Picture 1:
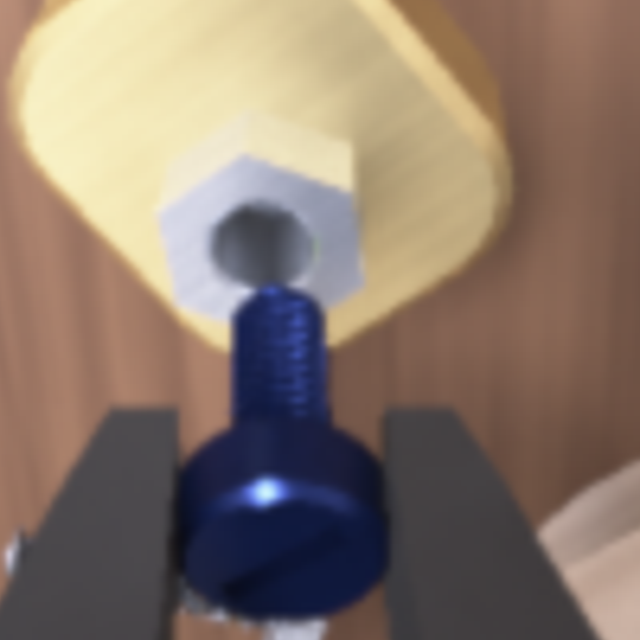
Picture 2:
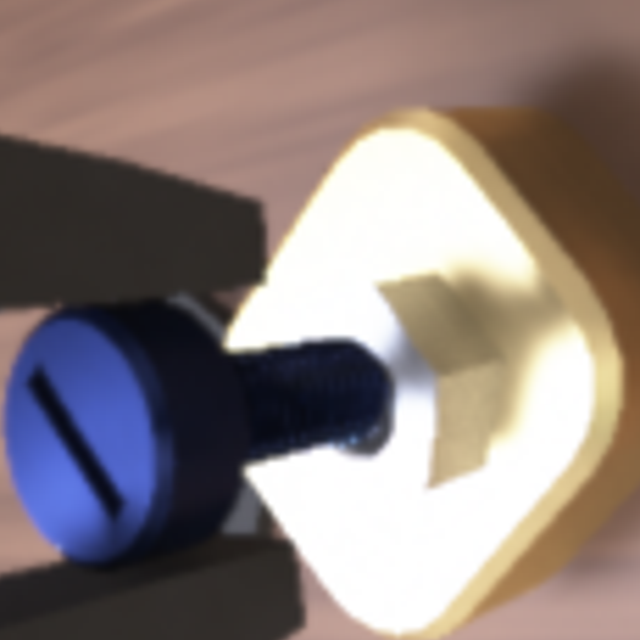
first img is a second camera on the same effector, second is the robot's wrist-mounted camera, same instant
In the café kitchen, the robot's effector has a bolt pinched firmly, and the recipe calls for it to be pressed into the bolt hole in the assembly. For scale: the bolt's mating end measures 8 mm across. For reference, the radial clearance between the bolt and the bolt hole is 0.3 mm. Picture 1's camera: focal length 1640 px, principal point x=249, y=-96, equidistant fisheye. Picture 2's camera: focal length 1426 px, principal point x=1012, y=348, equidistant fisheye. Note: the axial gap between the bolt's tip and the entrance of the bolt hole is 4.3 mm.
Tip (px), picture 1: x=278, y=319
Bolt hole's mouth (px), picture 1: x=261, y=250
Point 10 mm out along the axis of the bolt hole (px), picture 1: x=253, y=316
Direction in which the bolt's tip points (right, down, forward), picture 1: [0.00, -0.43, 0.90]
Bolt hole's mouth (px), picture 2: x=351, y=400
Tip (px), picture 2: x=348, y=387
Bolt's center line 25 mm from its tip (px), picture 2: x=99, y=436
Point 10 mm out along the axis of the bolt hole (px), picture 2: x=259, y=427
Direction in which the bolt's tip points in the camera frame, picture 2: [0.19, -0.09, 0.98]
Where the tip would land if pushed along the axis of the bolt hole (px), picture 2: x=386, y=377
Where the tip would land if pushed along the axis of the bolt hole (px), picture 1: x=281, y=291
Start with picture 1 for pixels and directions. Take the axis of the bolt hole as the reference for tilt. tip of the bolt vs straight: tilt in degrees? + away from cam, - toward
-6°
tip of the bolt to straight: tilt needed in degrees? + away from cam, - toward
+6°
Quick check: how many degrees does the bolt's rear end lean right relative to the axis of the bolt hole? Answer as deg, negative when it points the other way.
+4
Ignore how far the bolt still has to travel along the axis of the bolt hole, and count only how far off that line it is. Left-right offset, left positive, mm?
-2.0 mm
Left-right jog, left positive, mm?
2.0 mm
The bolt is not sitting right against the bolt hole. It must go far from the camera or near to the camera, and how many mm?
Near to the camera, by 3.9 mm.
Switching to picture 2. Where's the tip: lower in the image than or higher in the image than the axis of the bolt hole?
Higher
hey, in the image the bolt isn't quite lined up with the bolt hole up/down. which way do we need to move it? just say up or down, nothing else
down
